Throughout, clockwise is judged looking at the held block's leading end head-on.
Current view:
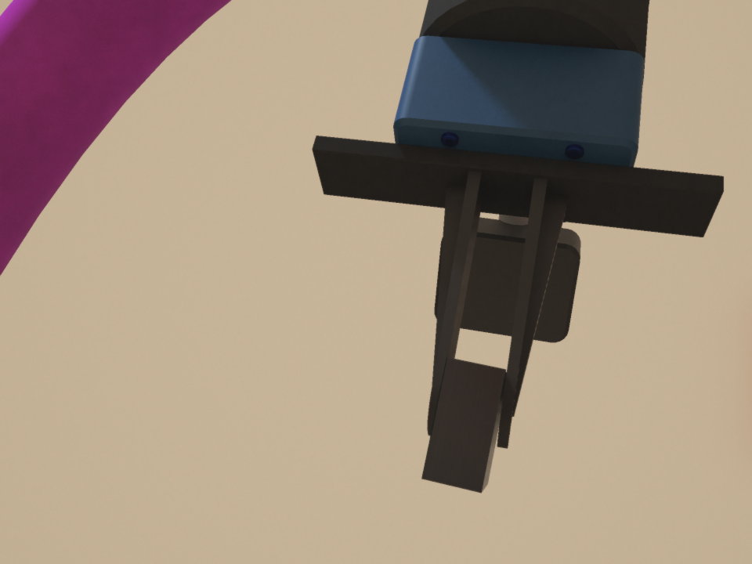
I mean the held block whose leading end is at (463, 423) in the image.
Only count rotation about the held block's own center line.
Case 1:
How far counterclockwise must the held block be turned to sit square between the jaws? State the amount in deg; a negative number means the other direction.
3
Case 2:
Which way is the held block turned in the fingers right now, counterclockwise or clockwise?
clockwise
